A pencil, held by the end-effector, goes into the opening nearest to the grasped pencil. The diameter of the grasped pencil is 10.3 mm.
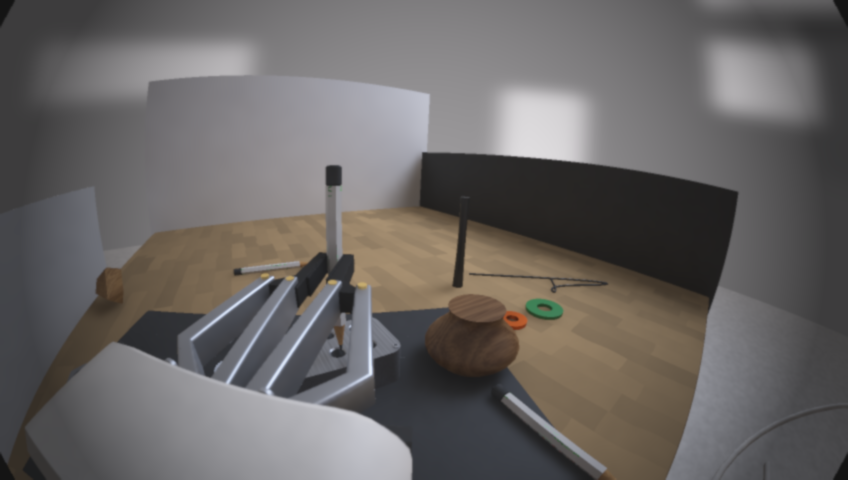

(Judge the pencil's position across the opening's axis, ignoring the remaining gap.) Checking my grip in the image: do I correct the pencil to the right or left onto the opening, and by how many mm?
Left, 2.6 mm
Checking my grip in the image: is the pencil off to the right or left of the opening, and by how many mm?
Right, 2.6 mm
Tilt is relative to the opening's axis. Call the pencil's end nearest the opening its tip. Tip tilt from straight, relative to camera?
6° toward the camera.
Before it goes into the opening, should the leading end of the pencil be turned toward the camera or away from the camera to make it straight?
away
